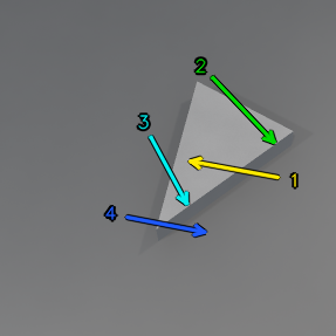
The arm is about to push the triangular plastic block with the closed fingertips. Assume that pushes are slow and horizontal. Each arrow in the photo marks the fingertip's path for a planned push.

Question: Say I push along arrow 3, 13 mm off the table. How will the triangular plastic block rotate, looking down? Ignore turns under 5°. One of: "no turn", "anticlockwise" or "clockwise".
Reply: anticlockwise
